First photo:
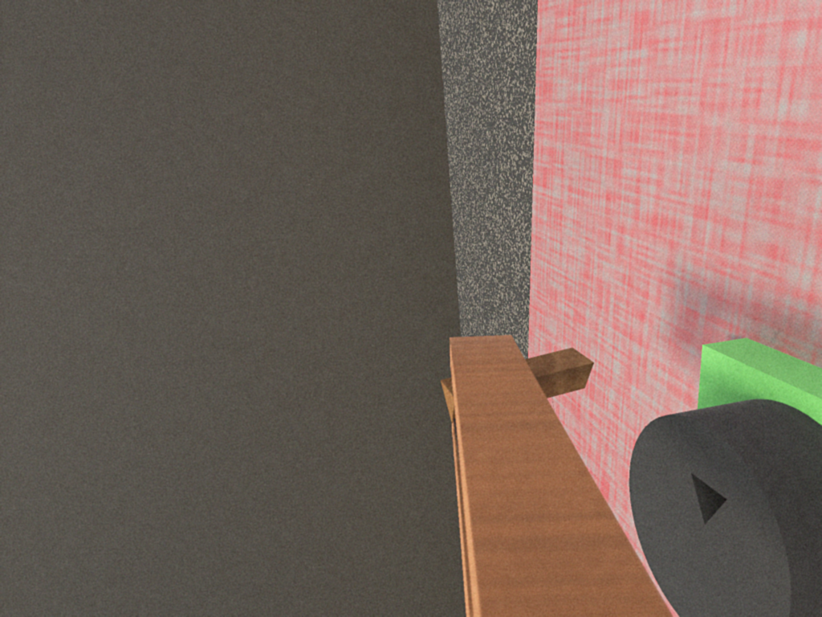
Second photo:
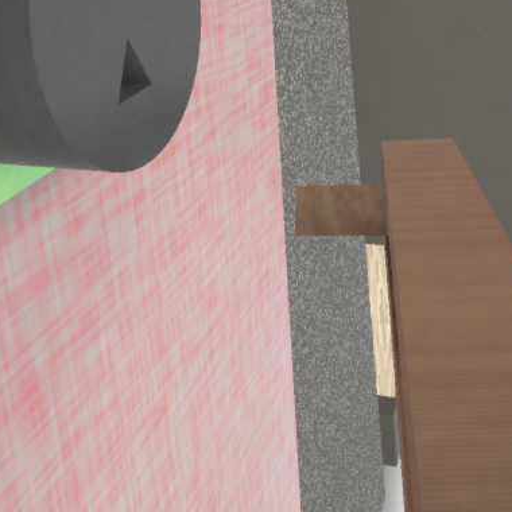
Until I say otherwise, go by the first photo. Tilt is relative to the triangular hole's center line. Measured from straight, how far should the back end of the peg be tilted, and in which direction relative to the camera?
4°, toward the camera
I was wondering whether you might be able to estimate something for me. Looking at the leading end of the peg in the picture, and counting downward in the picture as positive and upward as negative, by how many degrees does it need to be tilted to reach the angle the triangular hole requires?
+5°
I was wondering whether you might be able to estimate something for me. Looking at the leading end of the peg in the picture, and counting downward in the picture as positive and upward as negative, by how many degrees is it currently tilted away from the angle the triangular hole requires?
-5°
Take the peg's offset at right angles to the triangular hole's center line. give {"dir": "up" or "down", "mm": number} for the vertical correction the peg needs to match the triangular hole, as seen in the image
{"dir": "down", "mm": 27.3}
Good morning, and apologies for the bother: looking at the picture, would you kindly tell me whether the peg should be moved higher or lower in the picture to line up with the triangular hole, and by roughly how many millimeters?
Lower, by 27.3 mm
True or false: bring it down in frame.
True
